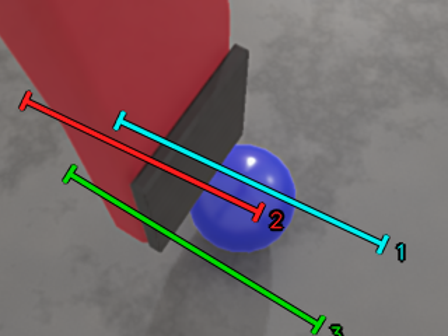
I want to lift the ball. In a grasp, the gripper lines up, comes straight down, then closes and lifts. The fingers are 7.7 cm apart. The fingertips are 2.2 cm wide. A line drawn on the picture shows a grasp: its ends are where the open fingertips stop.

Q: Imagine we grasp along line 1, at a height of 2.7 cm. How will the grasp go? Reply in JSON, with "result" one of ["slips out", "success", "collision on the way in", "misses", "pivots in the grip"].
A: {"result": "slips out"}
